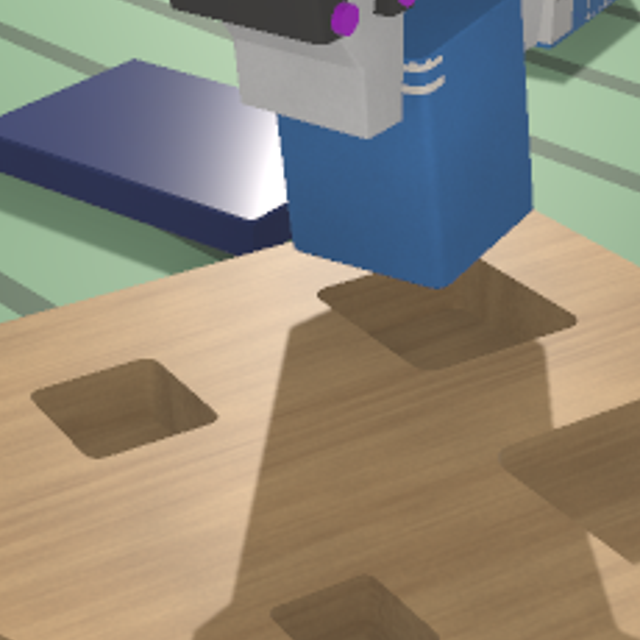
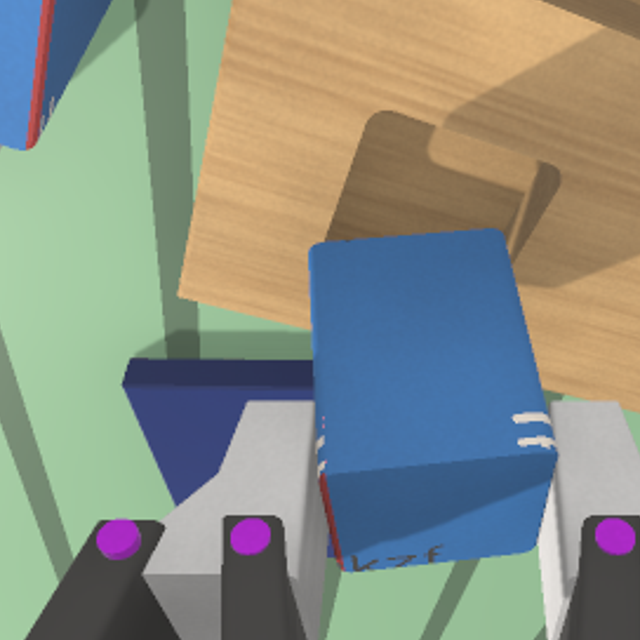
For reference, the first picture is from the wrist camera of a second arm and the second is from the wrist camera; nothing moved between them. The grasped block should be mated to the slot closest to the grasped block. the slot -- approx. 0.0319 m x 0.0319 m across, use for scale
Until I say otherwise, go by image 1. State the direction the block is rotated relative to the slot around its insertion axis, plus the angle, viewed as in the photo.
counterclockwise, 21°
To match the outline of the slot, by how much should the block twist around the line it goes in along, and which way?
Clockwise, 21°.
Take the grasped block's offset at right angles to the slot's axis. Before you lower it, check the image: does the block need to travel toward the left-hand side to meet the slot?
No
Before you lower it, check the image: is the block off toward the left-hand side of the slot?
Yes
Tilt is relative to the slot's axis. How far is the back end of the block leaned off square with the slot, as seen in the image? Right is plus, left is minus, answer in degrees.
-6°
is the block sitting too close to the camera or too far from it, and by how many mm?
too far from the camera, 8.7 mm
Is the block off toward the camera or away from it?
away
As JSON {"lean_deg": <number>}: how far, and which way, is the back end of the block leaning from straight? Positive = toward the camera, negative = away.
{"lean_deg": 5}
